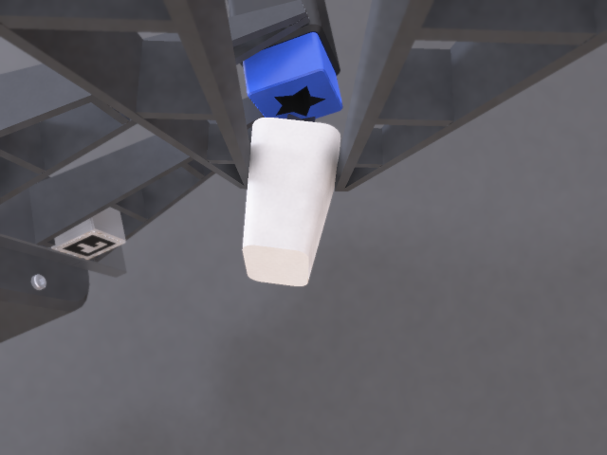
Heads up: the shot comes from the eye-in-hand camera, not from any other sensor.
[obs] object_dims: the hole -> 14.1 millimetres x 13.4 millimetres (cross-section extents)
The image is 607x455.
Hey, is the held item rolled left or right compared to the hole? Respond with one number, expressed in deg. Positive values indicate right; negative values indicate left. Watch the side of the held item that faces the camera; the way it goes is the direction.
19

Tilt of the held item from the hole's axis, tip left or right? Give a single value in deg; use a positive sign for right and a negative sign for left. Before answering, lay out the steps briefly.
Tip at [301, 127]
30 mm back along its center line: [283, 227]
If it were straight, that would be at [322, 236]
The difference has a component of 35.6 px left
At about 4.31 px/mm, that's 35.6 / 4.31 = 8.3 mm
Its rear end leans asin(8.3 / 30) = 16° that way, so its tip points right
Final answer: 16

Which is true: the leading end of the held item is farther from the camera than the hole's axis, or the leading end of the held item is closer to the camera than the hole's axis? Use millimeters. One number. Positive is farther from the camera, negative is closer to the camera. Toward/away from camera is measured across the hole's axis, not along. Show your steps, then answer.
Tip at [301, 127], hole at [297, 103]
Gap along the axis ≈ 5.7 mm
Pushed straight in, it lands at [298, 108]
Its miss has a component of 4.8 px farther from the camera
Scale that way ≈ 2.12 px/mm
Offset = 4.8 / 2.12 = 2.3 mm
Final answer: 2.3

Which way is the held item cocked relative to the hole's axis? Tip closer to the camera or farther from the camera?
farther
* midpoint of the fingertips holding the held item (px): [294, 182]
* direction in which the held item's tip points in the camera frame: [0.14, -0.86, 0.50]
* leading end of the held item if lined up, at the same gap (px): [301, 122]
